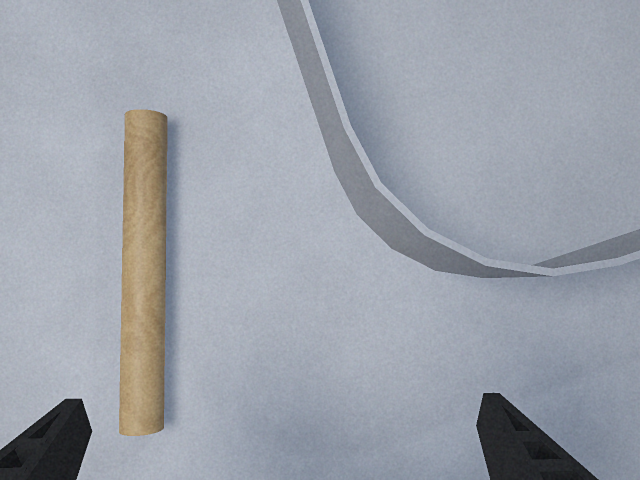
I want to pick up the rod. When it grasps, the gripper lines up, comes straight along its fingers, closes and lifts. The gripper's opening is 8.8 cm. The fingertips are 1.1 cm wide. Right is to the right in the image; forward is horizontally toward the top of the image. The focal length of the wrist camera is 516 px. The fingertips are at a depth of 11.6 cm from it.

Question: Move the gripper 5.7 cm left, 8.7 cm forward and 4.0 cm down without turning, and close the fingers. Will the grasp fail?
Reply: Yes
